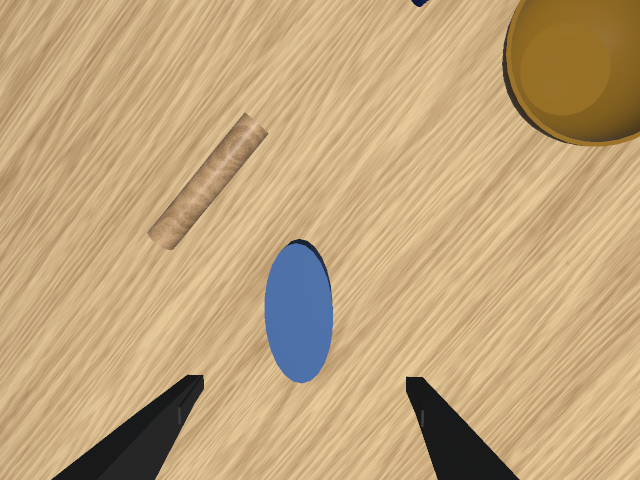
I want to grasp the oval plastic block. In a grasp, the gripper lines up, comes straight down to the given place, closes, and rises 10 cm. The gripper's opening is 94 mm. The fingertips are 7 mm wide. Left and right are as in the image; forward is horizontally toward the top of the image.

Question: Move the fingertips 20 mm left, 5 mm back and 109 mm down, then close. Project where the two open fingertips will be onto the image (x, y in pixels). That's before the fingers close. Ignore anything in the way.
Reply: [226, 317] and [347, 318]

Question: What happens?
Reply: It's held firmly, and lifts cleanly.
